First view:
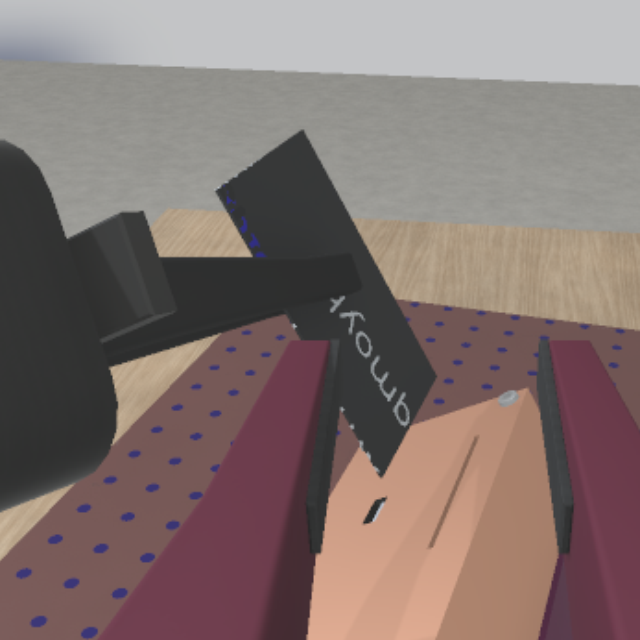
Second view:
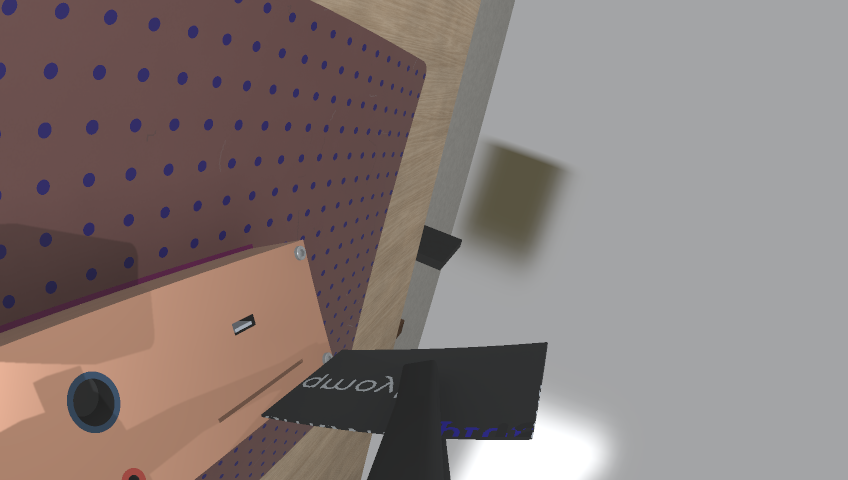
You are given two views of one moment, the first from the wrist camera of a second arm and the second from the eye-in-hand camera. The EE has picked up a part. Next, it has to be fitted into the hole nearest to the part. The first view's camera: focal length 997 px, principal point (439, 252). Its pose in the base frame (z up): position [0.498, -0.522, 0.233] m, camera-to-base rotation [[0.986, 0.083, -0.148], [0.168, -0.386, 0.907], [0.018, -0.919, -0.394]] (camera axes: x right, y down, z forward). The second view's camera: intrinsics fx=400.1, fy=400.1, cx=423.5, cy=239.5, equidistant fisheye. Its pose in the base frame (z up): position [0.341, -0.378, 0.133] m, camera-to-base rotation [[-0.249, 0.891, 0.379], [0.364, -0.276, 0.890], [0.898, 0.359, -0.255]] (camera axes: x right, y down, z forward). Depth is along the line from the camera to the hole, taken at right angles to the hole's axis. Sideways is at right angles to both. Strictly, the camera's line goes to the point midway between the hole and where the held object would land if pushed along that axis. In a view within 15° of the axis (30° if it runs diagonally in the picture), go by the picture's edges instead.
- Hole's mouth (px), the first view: (455, 487)
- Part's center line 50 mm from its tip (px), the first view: (327, 273)
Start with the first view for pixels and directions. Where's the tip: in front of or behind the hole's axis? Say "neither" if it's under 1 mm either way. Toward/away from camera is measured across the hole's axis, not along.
Behind
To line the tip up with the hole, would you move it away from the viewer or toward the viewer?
Toward
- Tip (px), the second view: (306, 379)
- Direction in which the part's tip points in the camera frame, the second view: [-0.92, 0.13, 0.37]
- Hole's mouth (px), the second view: (264, 387)
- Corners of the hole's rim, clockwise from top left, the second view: (219, 418), (301, 359), (302, 362), (220, 422)
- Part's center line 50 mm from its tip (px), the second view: (428, 384)
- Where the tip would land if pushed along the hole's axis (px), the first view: (445, 485)
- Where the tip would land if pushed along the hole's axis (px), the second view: (265, 375)
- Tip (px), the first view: (411, 423)
